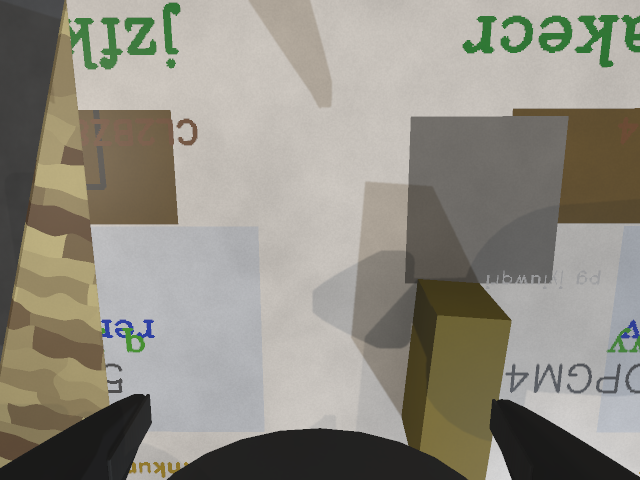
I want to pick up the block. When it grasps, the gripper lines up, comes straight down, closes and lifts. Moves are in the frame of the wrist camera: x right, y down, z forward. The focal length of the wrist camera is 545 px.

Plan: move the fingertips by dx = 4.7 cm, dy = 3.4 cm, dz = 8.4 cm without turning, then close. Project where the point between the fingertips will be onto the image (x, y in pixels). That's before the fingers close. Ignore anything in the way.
[427, 427]

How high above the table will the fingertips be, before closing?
1.3 cm

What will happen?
It's held firmly, and lifts cleanly.
